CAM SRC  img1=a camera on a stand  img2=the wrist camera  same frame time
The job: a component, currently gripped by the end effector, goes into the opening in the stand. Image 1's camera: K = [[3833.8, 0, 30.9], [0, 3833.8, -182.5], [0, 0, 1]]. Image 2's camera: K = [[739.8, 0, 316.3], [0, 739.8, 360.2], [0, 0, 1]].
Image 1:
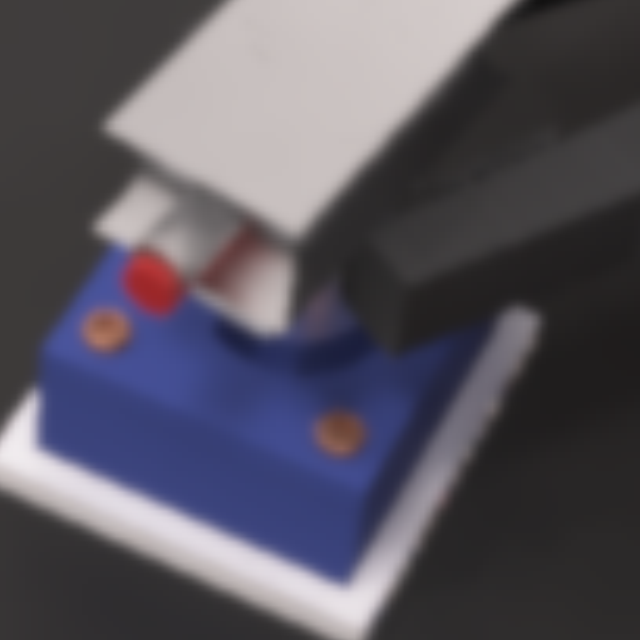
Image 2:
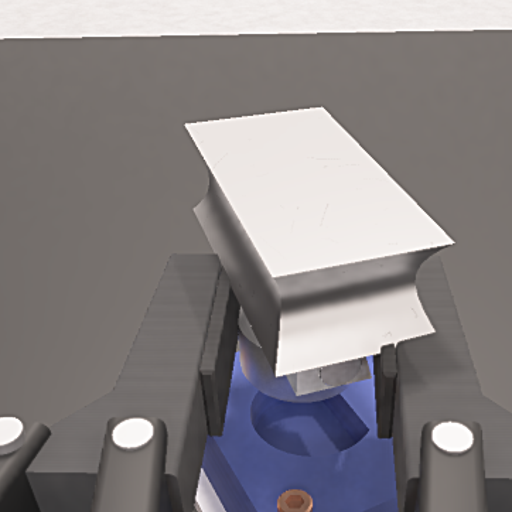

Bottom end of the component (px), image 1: [291, 272]
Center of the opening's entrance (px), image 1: [296, 300]
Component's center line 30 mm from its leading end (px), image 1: [317, 87]
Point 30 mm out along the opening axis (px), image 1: [324, 121]
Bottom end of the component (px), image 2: [301, 362]
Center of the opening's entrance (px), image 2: [312, 410]
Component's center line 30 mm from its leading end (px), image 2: [302, 209]
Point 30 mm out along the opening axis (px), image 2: [312, 269]
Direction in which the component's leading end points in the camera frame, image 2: [-0.01, 0.77, 0.64]
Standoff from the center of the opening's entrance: 8.5 mm
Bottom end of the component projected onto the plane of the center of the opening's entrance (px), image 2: [302, 398]
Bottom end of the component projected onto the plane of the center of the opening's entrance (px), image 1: [284, 321]
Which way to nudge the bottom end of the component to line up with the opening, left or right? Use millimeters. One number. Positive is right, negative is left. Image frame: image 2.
1.8
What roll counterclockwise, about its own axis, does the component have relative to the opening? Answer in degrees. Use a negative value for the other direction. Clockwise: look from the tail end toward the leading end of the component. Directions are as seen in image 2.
-8
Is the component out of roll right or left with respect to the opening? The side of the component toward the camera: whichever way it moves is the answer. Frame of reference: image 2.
Left
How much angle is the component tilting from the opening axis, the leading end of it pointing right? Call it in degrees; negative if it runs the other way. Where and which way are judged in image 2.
-1
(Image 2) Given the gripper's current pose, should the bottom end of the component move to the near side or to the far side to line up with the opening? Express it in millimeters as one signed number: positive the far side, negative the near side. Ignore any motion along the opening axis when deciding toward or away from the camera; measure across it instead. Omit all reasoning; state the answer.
-3.2
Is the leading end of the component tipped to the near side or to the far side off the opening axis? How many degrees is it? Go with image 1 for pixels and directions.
0°
